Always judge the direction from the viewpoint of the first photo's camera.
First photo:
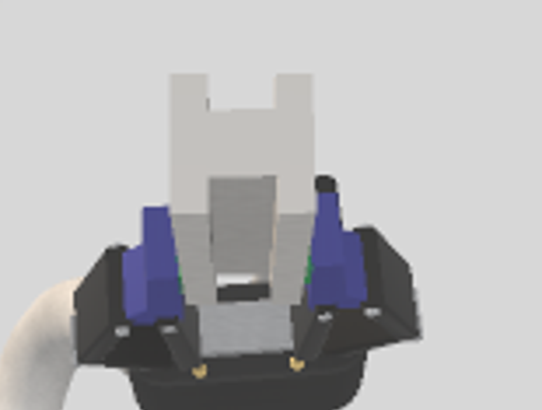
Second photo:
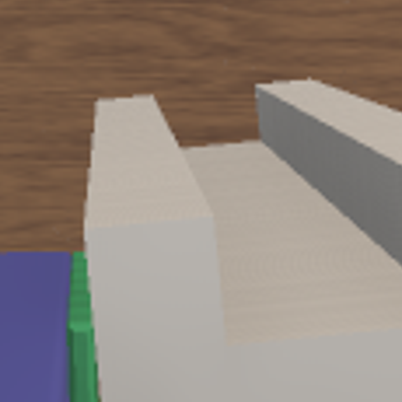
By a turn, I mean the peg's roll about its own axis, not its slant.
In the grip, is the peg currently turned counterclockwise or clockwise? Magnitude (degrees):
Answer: clockwise, 4°
